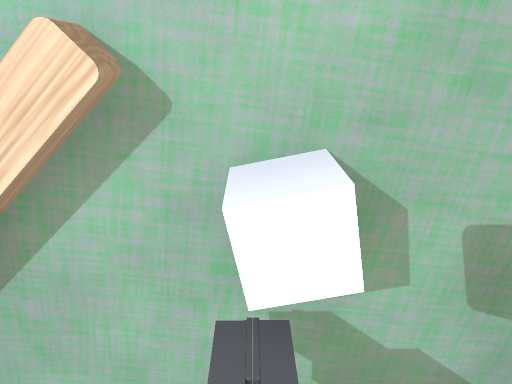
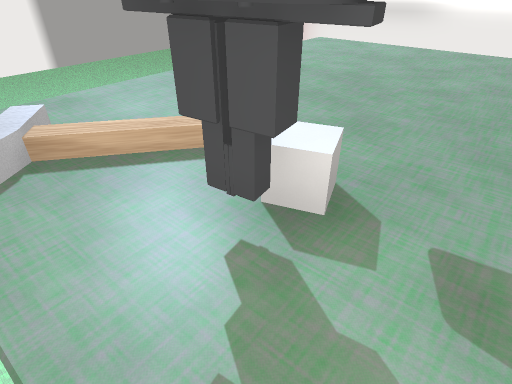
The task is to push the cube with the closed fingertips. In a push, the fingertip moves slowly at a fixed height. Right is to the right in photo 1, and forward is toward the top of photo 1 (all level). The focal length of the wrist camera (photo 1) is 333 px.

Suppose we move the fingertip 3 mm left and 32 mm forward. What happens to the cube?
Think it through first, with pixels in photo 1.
The push goes from (252, 330) to (244, 262).
In photo 1, it goes mostly up.
The center of mass is at (290, 223). Projected to the push's height, it's at (291, 227).
The push's line passes left of the center of mass.
Pushing up, left of the center of mass, turns it clockwise.
Answer: It slides, and turns clockwise by about 15° (seen from above).
